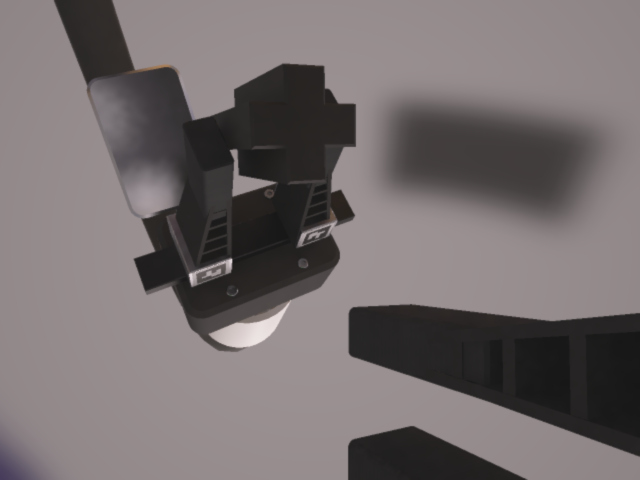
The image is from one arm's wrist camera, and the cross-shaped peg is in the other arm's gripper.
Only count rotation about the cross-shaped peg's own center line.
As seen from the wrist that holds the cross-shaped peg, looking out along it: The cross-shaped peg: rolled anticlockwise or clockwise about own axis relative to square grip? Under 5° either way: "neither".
anticlockwise
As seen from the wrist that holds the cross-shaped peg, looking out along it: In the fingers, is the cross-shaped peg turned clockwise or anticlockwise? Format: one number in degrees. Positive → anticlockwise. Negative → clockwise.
+13
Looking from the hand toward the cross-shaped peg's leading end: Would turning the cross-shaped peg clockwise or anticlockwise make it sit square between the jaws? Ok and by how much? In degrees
13° clockwise
